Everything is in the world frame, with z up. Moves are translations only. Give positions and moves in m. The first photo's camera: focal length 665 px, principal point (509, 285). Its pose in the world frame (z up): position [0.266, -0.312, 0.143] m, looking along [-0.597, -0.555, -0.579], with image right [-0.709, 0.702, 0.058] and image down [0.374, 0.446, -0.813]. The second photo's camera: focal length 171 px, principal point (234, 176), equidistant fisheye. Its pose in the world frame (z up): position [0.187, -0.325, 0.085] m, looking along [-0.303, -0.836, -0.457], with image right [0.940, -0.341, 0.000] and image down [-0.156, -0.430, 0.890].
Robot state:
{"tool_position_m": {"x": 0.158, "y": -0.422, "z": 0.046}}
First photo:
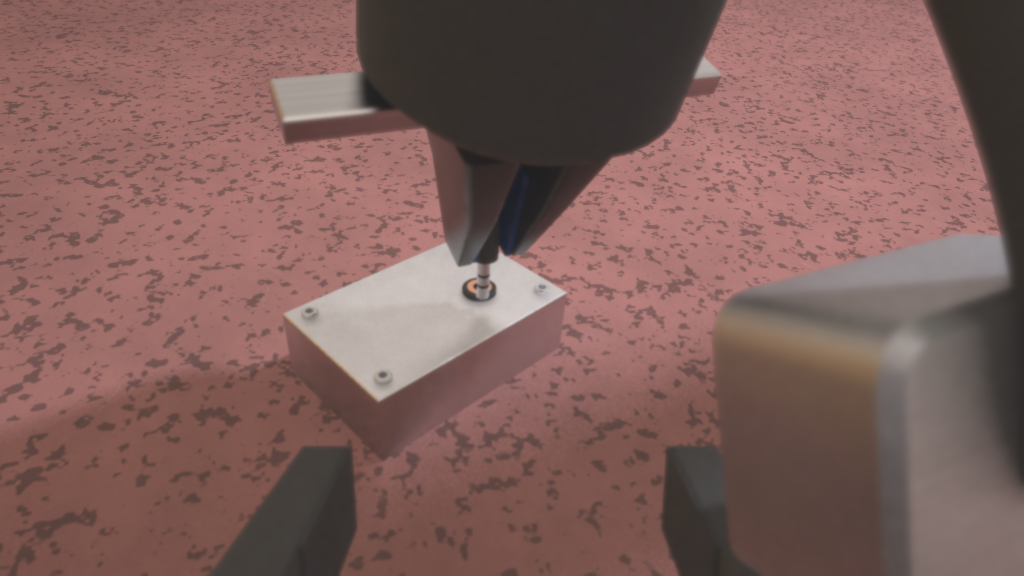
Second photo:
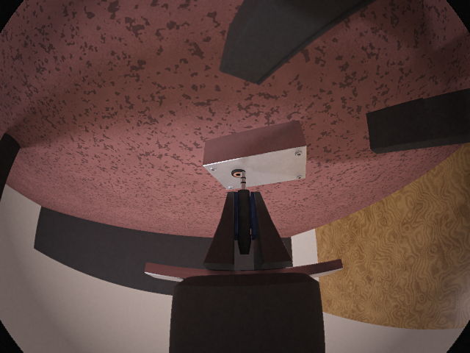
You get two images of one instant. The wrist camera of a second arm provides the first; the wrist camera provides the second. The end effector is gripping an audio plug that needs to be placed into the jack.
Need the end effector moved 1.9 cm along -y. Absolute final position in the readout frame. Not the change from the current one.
{"x": 0.158, "y": -0.441, "z": 0.046}
